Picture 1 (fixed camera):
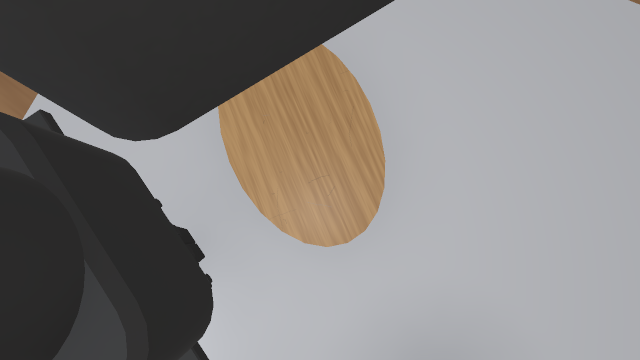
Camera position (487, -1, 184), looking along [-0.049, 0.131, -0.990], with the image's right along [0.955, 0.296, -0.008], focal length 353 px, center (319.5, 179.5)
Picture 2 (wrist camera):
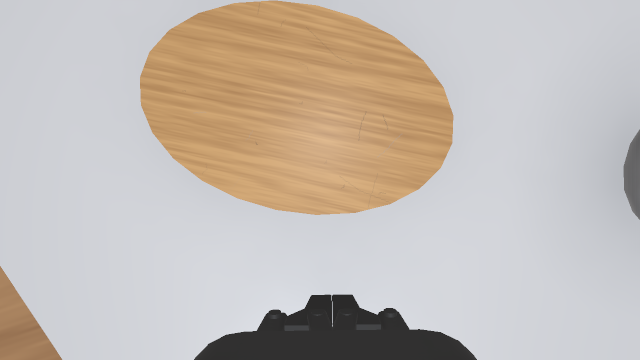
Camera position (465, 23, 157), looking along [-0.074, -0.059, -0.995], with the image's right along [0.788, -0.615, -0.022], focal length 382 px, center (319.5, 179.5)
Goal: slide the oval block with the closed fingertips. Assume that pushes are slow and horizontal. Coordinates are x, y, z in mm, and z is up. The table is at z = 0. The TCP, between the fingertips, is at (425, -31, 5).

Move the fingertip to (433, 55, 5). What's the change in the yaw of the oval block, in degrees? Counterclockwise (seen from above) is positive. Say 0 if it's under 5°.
-29

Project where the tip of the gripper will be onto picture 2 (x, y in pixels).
(215, 131)

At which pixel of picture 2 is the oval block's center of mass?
(298, 112)

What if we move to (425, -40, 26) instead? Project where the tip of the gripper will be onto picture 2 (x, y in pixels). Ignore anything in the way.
(347, 353)

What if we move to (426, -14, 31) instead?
(306, 300)

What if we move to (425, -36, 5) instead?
(338, 317)

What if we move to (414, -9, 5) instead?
(278, 283)

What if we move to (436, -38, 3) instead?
(363, 303)
